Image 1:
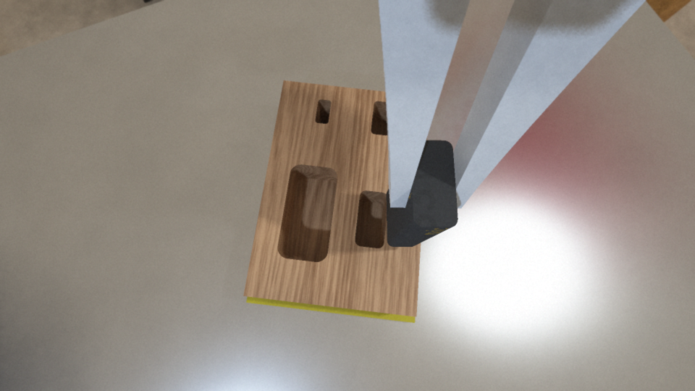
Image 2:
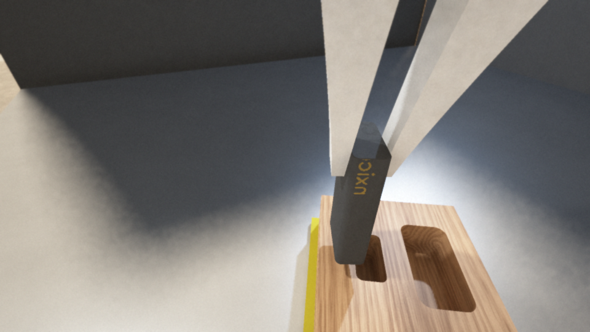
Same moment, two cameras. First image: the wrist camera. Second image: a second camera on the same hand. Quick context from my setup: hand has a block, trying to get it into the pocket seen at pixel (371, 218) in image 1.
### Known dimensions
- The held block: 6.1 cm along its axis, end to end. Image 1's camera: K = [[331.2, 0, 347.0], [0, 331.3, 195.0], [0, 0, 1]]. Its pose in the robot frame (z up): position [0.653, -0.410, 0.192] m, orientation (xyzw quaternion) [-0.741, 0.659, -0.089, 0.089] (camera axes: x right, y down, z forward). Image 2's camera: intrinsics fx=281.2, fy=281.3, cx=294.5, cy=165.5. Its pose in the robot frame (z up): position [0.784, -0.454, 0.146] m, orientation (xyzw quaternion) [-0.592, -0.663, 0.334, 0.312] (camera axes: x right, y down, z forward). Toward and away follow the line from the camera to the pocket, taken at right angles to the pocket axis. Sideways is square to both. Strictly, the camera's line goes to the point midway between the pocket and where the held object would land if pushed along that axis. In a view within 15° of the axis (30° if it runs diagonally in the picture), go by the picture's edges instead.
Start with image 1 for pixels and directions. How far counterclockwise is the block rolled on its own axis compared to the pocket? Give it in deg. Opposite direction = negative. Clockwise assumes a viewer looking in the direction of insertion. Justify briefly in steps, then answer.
Across its bottom, its midline runs from (386, 217) to (415, 217)
Matched to the pocket, that would run from (386, 215) to (415, 219)
So it's rolled about 6° counterclockwise
Answer: 6
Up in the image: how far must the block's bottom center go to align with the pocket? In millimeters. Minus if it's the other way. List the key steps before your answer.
Bottom at (400, 217), pocket at (371, 218)
Gap along the axis ≈ 11.0 mm
Pushed straight in, it lands at (397, 221)
Its miss has a component of 2.4 px down in the image
Scale that way ≈ 1.87 px/mm
Offset = 2.4 / 1.87 = 1.3 mm
Answer: 1.3
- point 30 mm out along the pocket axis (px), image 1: (377, 206)
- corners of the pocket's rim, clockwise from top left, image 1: (360, 189), (388, 193), (383, 249), (354, 245)
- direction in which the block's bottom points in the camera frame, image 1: [-0.01, 0.25, 0.97]
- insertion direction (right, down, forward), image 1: [-0.01, 0.25, 0.97]
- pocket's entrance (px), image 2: (368, 256)
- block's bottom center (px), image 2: (345, 240)
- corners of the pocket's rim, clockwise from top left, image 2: (352, 233), (379, 235), (388, 283), (356, 279)
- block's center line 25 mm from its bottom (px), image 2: (352, 204)
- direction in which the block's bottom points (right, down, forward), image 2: [-0.02, 0.81, 0.58]
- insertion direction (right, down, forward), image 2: [-0.02, 0.81, 0.58]
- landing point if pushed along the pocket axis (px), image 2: (343, 253)
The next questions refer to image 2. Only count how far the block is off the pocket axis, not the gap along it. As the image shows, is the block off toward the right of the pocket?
No
